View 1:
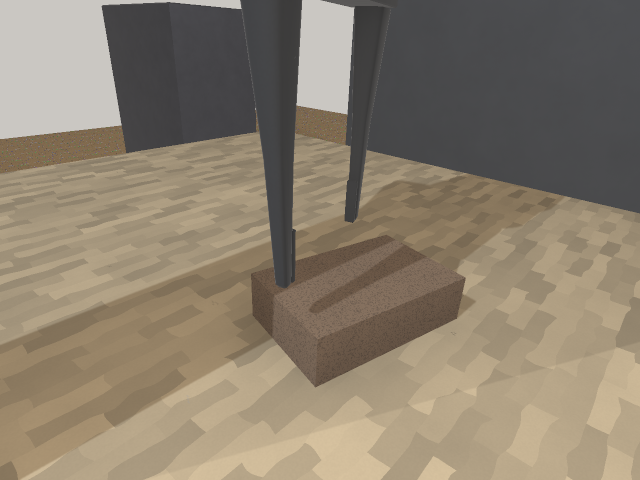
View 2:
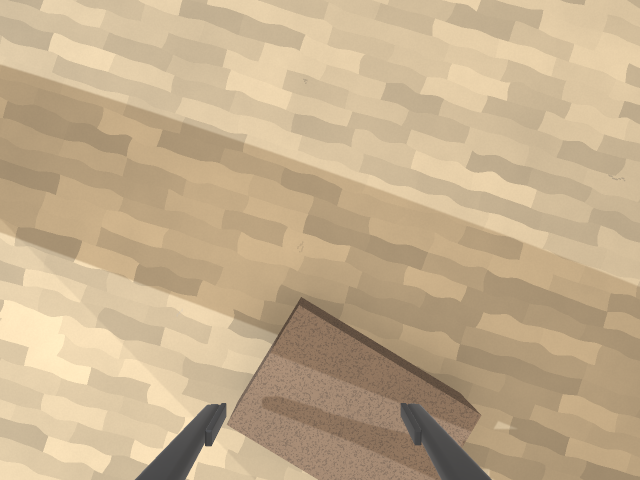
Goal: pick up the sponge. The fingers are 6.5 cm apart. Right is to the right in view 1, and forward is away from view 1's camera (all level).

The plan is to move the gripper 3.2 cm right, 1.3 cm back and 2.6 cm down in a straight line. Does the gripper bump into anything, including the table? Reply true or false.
true
